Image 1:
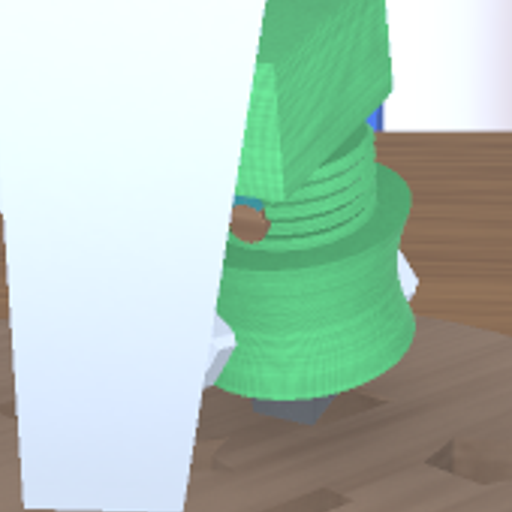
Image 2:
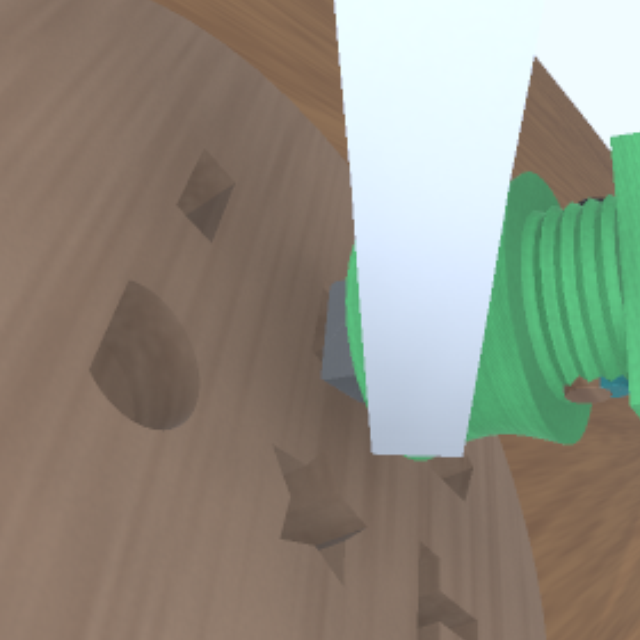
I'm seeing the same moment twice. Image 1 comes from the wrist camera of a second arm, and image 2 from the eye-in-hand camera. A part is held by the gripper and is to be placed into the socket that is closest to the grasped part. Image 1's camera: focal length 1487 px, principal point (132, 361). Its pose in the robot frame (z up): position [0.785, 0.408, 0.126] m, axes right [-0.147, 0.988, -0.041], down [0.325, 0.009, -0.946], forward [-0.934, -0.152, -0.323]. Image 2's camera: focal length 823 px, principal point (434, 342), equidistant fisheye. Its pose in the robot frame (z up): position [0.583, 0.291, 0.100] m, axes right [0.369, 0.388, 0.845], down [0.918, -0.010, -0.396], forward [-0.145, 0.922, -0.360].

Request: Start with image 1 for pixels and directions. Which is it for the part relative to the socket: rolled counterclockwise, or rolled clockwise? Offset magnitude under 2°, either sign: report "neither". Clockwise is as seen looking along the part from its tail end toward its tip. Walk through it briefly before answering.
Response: Across its tip, its midline runs from (276, 387) to (332, 399)
Matched to the socket, that would run from (282, 382) to (326, 405)
So it's rolled about 21° counterclockwise
=> Counterclockwise

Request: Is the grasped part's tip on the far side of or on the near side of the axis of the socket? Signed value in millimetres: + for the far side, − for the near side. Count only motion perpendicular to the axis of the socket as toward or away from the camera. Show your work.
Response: Image 1: tip at (304, 393), socket at (331, 403)
Image 2: tip at (343, 344), socket at (341, 338)
Let g be the gap along the axis, d the offset away from image 1's camera, and s the offset to the right in image 1
s ≈ -4.4 mm
In image 1 it looks 1.5 mm out along the axis: 0.94 g + 0.35 d = 1.5
In image 2 it looks 0.9 mm across the axis (down is positive): -0.98 d + 0.18 s = 0.9
Solving: g = 2.2 mm, d = -1.7 mm
=> -1.7

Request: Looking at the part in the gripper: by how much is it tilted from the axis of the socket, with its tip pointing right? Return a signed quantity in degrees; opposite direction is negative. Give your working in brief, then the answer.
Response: Tip at (304, 393)
50 mm back along its center line: (281, 103)
If it were straight, that would be at (303, 78)
The difference has a component of 19.9 px left
At about 6.93 px/mm, that's 19.9 / 6.93 = 2.9 mm
Its tail end leans asin(2.9 / 50) = 3° that way, so its tip points right
=> +3

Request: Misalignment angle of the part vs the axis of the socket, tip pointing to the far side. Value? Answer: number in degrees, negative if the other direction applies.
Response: +14

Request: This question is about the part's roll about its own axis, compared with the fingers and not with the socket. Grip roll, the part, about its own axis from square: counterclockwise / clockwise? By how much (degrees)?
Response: Counterclockwise, 22°

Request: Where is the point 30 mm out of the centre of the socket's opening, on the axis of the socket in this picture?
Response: (332, 221)

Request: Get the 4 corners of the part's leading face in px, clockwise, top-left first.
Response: (296, 363), (352, 375), (313, 425), (255, 412)

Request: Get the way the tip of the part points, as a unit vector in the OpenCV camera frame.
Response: [0.13, 0.83, 0.54]

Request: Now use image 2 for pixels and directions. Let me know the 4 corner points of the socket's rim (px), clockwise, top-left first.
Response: (326, 285), (364, 328), (357, 395), (315, 351)

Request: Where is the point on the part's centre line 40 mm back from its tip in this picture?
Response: (602, 297)

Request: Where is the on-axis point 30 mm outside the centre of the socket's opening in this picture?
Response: (509, 255)

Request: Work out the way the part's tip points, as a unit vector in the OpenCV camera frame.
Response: [-0.89, 0.15, 0.43]

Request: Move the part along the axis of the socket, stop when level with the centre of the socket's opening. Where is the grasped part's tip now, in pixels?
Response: (331, 350)

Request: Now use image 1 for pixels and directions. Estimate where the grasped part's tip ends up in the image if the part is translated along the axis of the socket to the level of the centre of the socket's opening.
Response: (304, 407)

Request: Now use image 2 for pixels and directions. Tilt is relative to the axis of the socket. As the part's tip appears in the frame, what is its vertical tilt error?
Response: Tip tilted up

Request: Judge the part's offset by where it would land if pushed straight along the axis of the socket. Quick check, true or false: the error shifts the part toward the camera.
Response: True

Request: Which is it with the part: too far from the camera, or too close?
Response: Too close to the camera, 4.6 mm.
